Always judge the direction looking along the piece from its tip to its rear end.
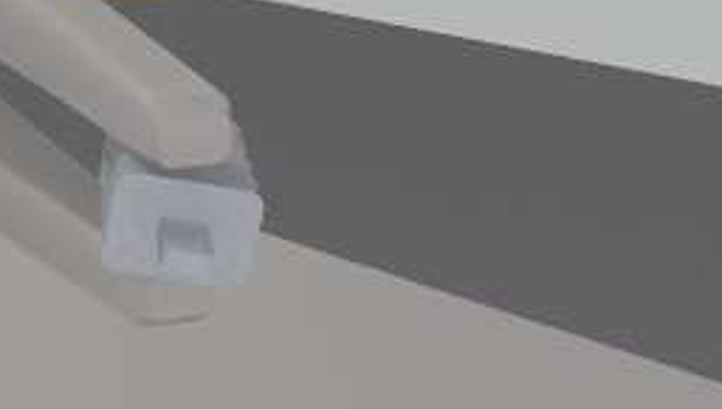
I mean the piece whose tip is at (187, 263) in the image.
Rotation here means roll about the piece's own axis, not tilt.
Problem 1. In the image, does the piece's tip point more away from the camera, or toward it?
Toward
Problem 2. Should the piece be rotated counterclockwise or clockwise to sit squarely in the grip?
Counterclockwise
